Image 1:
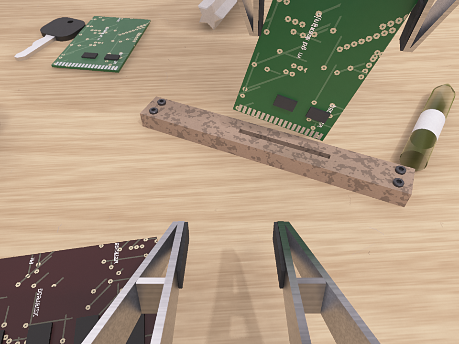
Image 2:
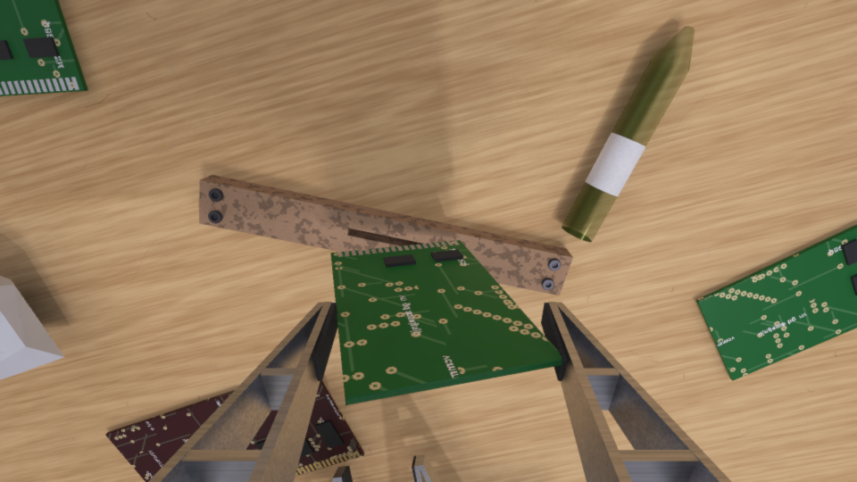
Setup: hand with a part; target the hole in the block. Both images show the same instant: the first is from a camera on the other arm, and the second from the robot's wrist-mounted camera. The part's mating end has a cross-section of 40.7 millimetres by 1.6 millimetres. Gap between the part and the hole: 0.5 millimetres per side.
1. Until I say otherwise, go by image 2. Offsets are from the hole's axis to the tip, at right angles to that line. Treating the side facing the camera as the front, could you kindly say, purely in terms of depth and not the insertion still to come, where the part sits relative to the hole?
In front of it

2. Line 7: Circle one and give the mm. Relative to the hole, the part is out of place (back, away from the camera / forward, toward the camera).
Forward, toward the camera, 1 mm

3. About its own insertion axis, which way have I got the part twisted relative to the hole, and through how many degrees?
Counterclockwise, through 12.3 degrees.

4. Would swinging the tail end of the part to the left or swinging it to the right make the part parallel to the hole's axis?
Left

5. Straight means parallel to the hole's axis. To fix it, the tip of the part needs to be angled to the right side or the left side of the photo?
It needs to be angled to the right side.

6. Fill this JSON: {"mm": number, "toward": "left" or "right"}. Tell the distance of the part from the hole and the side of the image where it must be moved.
{"mm": 4, "toward": "right"}

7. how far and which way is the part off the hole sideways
4 mm left
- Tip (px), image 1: [278, 124]
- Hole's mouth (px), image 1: [283, 143]
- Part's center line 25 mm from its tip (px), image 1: [302, 77]
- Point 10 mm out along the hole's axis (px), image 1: [285, 125]
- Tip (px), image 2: [397, 248]
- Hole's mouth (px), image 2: [410, 244]
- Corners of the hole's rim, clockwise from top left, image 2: [348, 228], [471, 253], [470, 260], [347, 235]
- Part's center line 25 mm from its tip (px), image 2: [414, 283]
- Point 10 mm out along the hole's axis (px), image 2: [407, 255]
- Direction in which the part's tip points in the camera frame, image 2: [-0.27, -0.36, 0.90]
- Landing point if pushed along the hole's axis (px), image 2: [400, 239]
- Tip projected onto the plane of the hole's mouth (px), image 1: [276, 139]

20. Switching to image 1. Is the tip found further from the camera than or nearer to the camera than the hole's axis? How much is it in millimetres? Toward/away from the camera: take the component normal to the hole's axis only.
2 mm further

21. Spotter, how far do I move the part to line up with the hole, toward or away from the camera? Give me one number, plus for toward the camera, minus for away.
+2 mm
